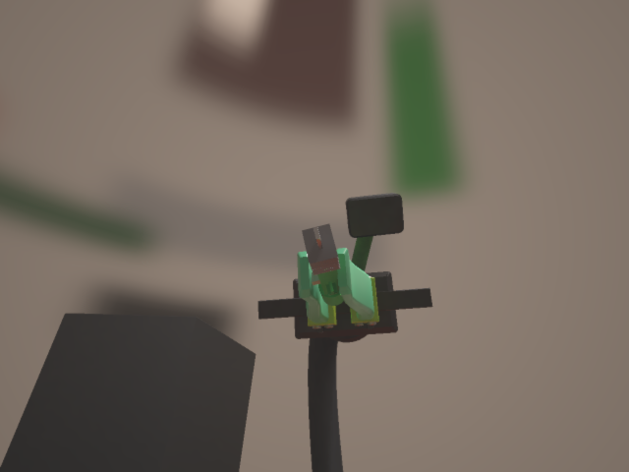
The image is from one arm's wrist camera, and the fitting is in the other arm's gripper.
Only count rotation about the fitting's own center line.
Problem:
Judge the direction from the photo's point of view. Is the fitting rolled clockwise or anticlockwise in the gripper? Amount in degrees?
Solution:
anticlockwise, 10°
